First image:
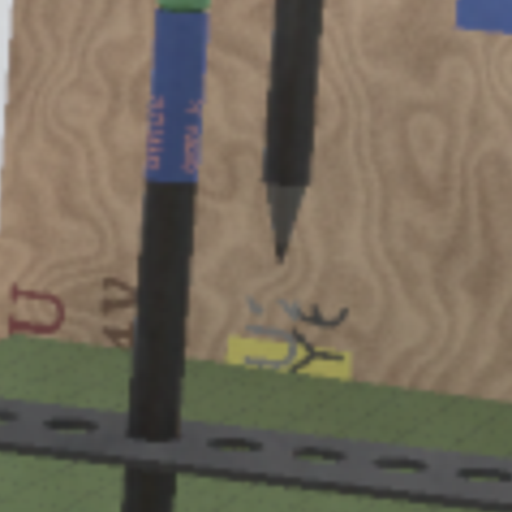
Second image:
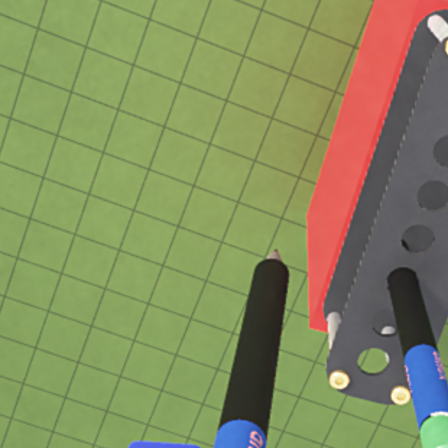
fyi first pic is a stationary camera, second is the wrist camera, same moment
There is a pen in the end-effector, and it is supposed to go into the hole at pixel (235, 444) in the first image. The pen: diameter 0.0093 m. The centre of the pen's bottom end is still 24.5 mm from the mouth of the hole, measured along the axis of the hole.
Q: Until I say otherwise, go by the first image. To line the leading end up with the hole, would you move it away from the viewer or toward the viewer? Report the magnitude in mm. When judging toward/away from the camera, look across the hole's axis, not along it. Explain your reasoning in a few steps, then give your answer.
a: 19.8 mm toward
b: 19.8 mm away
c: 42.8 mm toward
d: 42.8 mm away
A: The first image: leading end at [280, 263], hole at [235, 444]
The second image: leading end at [276, 250], hole at [418, 239]
Let g be the gap along the axis, d the offset away from the first image's camera, and s the offset to the right in the first image
s ≈ 5.7 mm
In the first image it looks 33.6 mm out along the axis: 0.97 g + 0.23 d = 33.6
In the second image it looks -37.7 mm across the axis (right is positive): -0.93 d + 0.37 s = -37.7
Solving: g = 24.5 mm, d = 42.8 mm
So: c

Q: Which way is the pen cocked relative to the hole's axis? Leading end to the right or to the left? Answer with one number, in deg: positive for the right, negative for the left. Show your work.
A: Leading end at [280, 263]
30 mm back along its center line: [291, 102]
If it were straight, that would be at [291, 103]
The difference has a component of 0.0 px to the right
At about 5.38 px/mm, that's 0.0 / 5.38 = 0.0 mm
Its tail end leans asin(0.0 / 30) = 0° that way
So: 0

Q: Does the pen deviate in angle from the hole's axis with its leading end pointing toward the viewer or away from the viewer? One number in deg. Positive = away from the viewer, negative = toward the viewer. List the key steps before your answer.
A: If it were straight, the pen would be seen about 80° from end-on
It's seen about 83° from end-on
Its tail end leans 83 - 80 = 3° away from the viewer, so its leading end points toward the viewer
So: -3
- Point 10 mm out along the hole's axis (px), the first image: [239, 387]
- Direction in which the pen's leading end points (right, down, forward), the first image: [-0.08, 1.00, 0.02]
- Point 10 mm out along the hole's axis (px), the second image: [422, 253]
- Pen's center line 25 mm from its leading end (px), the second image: [268, 292]
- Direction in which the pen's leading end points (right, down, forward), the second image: [0.05, -0.31, 0.95]
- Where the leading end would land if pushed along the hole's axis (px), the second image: [277, 216]
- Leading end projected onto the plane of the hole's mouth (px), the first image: [270, 393]
